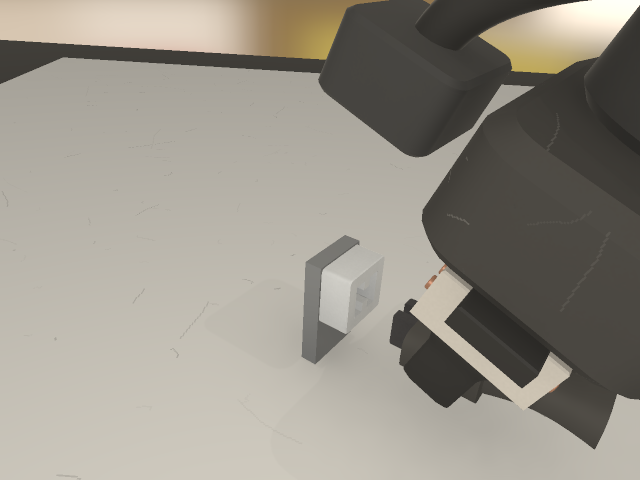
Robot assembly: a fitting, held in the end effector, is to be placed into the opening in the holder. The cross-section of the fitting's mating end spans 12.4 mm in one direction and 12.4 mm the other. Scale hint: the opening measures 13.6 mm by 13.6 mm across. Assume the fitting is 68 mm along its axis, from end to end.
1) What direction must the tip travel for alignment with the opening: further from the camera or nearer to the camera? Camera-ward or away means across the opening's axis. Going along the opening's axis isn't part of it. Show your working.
Tip at (399,320), opening at (365,294)
Gap along the axis ≈ 14.4 mm
Pushed straight in, it lands at (364,303)
Its miss has a component of 2.9 px further from the camera
Scale that way ≈ 1.04 px/mm
Offset = 2.9 / 1.04 = 2.8 mm
Final answer: nearer

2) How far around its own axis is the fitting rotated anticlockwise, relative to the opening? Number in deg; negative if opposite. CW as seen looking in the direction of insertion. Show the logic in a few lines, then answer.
Across its tip, its midline runs from (397,333) to (401,306)
Matched to the opening, that would run from (397,333) to (401,306)
So it's rolled about 0°
Final answer: 0
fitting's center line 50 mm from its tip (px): (544,387)
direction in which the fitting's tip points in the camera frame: [-0.81, -0.34, 0.49]
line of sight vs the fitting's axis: 72°
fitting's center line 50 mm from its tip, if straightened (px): (544,387)
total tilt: 0°
